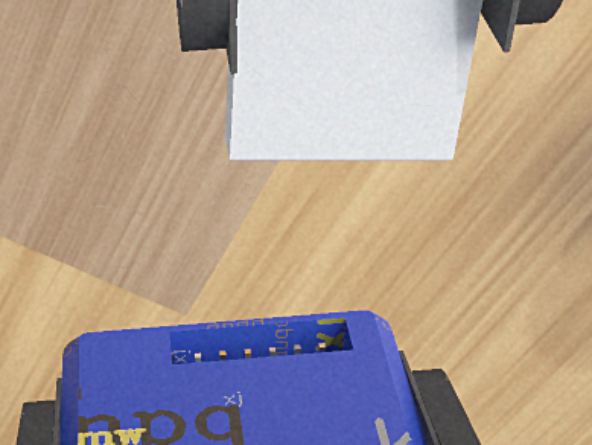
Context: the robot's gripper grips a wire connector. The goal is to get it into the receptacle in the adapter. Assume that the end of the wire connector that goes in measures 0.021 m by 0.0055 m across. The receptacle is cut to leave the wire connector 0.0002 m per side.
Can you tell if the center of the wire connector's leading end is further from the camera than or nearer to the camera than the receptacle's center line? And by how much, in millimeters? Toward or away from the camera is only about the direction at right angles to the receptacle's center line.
Nearer, 4.3 mm
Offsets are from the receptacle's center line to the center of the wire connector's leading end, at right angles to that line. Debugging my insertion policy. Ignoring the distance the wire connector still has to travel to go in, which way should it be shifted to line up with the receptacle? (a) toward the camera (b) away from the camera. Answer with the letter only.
b
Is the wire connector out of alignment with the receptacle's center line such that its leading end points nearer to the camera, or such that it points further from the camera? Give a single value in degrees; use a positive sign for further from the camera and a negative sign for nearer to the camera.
-10
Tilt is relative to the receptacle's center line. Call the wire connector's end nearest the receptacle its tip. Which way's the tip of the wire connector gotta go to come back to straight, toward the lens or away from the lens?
Away
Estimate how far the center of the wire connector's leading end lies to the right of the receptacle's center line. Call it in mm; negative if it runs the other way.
7.4
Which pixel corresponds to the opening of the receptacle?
(260, 340)
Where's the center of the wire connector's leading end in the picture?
(336, 151)
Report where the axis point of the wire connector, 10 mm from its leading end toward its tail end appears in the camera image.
(349, 41)
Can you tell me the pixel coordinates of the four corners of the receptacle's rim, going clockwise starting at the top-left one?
(169, 331), (345, 317), (353, 349), (172, 364)
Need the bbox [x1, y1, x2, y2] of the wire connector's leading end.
[224, 140, 452, 162]
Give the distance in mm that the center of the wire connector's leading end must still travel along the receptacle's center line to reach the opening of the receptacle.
27.8 mm
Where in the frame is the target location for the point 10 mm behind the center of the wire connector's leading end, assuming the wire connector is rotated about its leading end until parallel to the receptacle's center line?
(343, 49)
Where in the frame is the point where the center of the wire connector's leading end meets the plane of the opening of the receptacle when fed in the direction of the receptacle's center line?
(322, 366)
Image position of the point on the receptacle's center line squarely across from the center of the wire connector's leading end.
(260, 127)
